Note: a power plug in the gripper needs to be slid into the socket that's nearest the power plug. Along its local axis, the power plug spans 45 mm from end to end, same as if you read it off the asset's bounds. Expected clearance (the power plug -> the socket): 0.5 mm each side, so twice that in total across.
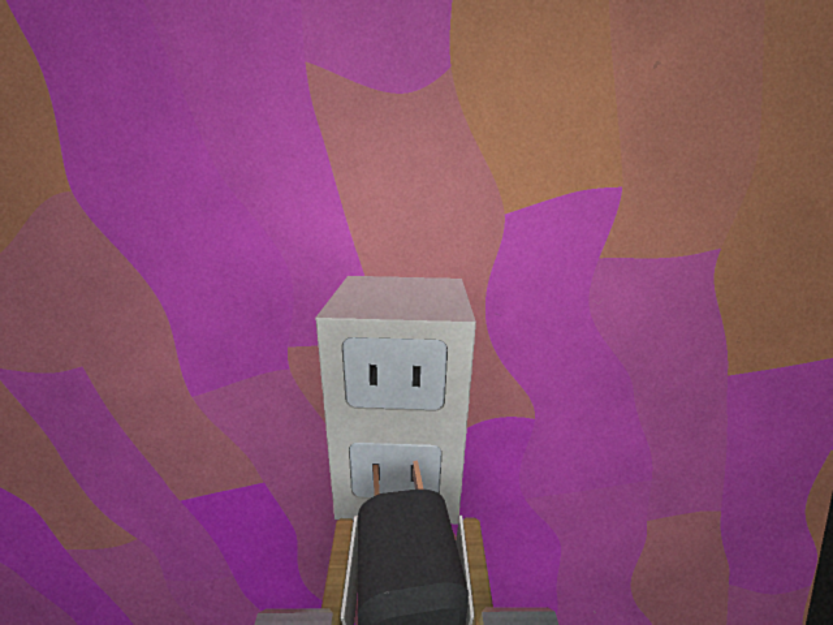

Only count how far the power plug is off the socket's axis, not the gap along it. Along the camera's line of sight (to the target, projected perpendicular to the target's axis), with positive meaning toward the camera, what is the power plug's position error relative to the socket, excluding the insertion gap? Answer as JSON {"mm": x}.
{"mm": 4.1}

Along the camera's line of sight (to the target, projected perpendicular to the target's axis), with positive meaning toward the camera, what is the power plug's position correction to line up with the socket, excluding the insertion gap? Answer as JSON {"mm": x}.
{"mm": -4.1}

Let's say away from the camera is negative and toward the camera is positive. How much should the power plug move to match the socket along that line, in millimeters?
-4.1 mm

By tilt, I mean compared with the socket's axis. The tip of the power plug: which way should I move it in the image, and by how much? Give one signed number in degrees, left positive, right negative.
-10.3°
